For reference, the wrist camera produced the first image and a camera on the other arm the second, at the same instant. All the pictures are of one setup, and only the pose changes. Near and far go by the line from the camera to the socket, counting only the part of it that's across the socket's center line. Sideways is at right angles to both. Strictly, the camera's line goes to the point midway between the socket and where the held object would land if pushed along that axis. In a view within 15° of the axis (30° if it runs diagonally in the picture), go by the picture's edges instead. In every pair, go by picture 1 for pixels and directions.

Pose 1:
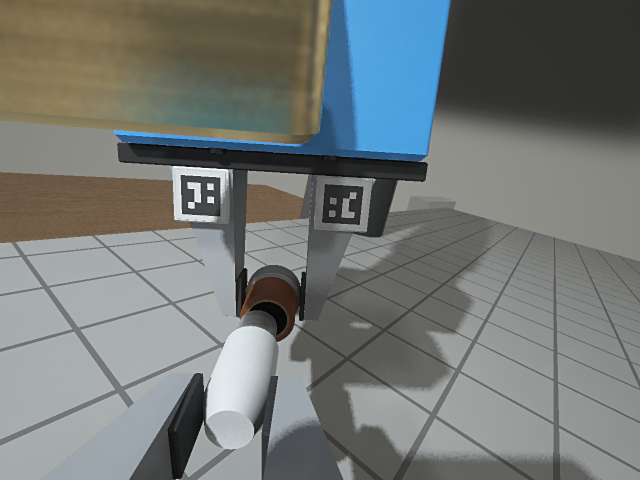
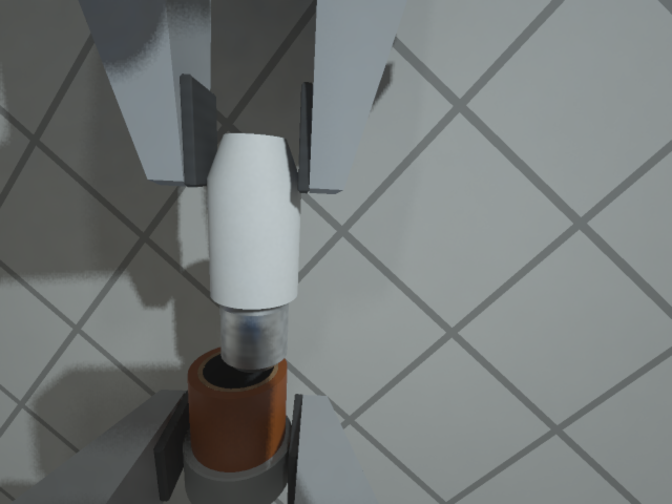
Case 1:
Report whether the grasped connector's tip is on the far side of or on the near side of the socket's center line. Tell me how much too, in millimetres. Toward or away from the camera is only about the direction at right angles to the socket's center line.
far side, 2.0 mm

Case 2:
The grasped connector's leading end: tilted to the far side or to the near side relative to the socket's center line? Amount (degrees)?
0°

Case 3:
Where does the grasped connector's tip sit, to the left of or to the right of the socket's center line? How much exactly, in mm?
left, 2.4 mm

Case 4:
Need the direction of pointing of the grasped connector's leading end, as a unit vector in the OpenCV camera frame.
[0.00, -0.29, 0.96]

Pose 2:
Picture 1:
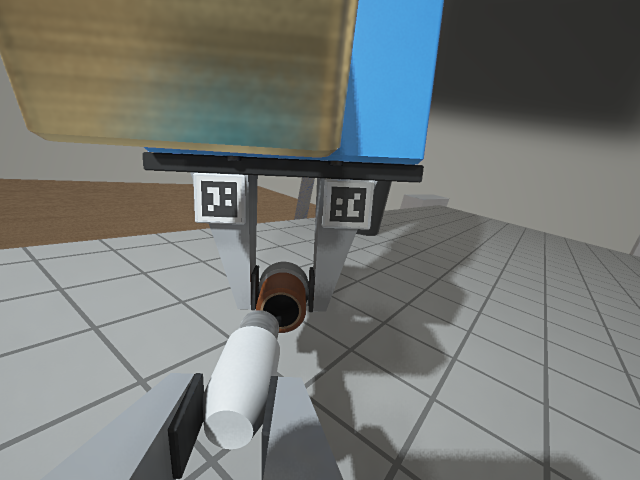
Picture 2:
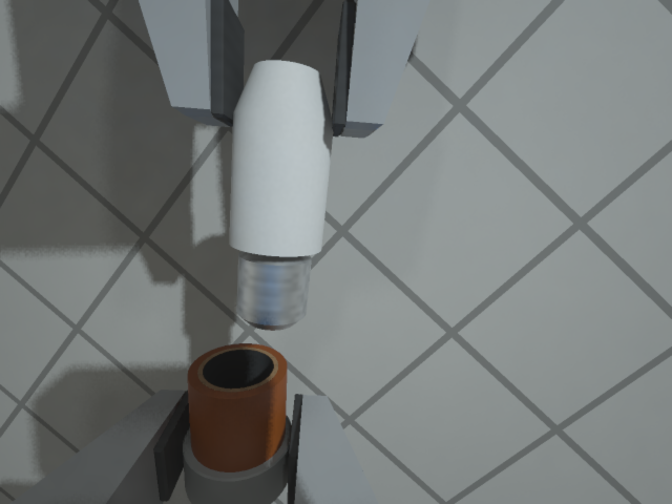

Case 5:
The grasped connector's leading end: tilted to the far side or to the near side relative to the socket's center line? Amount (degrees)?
near side, 1°

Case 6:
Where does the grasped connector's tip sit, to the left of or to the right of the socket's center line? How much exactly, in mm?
left, 6.1 mm

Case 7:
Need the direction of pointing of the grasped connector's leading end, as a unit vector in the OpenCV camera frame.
[0.02, -0.29, 0.96]

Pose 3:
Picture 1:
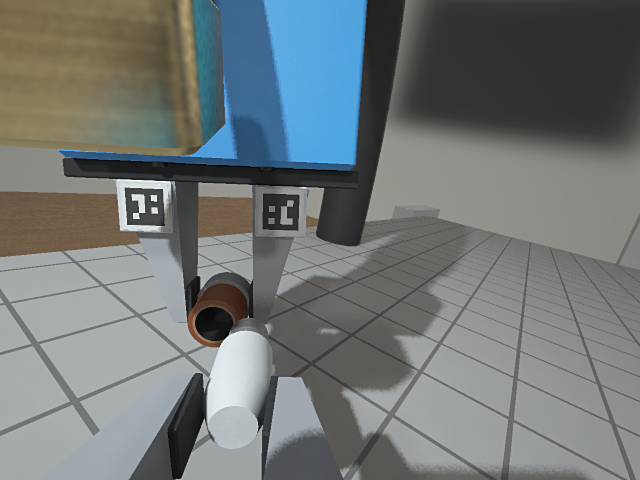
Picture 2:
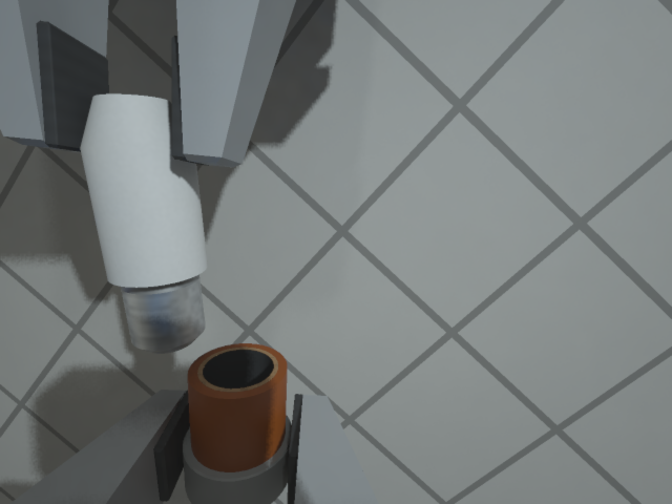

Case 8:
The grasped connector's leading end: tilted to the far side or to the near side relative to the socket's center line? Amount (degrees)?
far side, 4°

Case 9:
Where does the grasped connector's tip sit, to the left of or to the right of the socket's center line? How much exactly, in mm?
right, 12.1 mm

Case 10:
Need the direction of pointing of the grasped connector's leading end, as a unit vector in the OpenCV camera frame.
[-0.10, -0.20, 0.97]
